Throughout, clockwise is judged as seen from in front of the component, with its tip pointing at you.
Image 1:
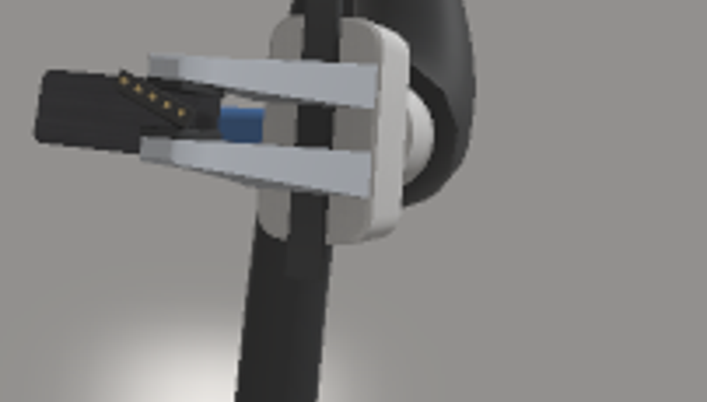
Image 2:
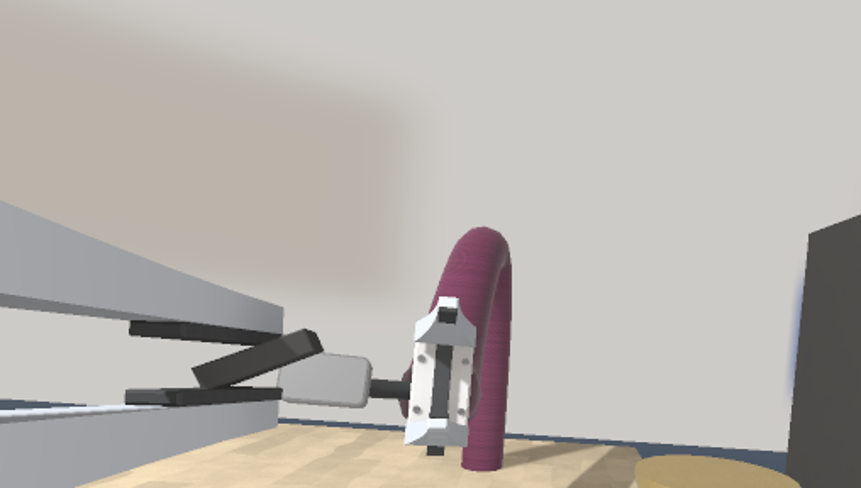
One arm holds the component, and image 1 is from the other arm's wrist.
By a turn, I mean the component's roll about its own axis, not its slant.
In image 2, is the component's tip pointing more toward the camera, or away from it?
away
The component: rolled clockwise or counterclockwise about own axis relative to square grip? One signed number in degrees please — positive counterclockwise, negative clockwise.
-25
